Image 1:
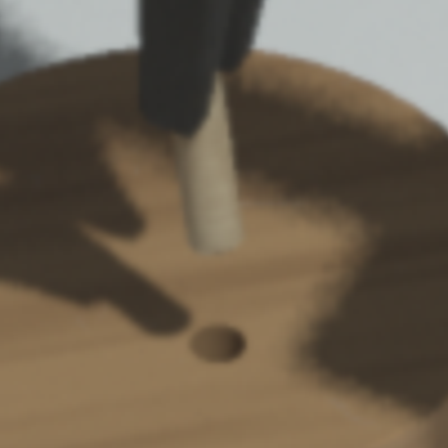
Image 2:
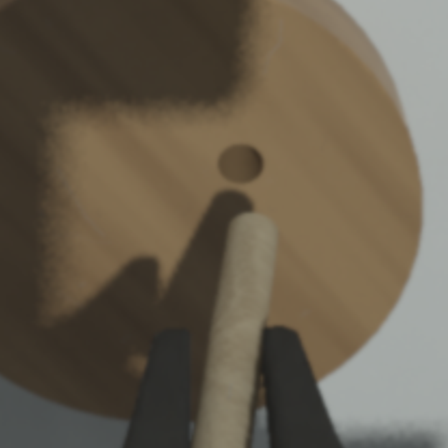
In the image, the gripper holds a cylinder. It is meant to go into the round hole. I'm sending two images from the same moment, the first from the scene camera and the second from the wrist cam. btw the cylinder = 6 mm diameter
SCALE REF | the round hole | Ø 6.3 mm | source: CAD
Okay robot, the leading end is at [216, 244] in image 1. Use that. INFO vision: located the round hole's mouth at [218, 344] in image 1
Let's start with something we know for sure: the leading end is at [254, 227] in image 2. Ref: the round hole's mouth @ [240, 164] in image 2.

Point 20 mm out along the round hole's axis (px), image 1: [217, 204]
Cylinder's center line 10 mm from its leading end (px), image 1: [204, 163]
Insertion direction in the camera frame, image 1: [0.05, 0.73, 0.68]
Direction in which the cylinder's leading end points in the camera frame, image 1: [0.16, 0.83, 0.53]
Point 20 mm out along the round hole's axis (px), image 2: [239, 251]
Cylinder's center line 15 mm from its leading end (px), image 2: [239, 324]
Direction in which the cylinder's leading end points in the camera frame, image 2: [0.13, -0.61, 0.78]
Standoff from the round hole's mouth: 16.0 mm
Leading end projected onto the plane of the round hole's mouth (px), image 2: [253, 160]
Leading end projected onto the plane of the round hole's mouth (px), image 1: [216, 355]
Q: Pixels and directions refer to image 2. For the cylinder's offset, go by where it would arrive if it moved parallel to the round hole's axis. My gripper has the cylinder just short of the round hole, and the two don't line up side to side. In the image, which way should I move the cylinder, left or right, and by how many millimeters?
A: Left, 1.7 mm
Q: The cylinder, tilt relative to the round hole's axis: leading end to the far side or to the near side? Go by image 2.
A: Near side
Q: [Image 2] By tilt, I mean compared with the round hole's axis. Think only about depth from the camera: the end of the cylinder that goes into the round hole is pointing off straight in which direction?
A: Toward the camera
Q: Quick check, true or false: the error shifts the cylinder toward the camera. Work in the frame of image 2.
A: True
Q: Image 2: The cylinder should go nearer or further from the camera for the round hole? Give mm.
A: Further, 0.6 mm.
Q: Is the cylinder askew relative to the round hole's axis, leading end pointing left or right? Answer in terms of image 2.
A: Right
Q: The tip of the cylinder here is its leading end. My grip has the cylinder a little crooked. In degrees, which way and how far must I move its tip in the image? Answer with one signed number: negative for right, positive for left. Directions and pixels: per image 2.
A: 6.3°
